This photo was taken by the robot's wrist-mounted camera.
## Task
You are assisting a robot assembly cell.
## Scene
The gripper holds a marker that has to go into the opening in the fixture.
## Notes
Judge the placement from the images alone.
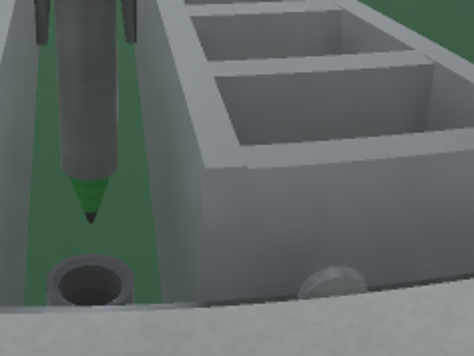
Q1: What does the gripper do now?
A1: It's lined up and straight, so slide it straight in.
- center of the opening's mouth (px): (90, 281)
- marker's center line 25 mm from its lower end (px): (88, 130)
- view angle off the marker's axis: 52.3°
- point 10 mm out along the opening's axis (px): (89, 250)

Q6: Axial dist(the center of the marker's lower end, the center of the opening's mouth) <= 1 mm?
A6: no
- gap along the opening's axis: 18.8 mm
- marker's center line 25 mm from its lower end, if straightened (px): (88, 130)
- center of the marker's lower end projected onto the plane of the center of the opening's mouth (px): (92, 281)
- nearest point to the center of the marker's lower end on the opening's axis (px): (89, 221)
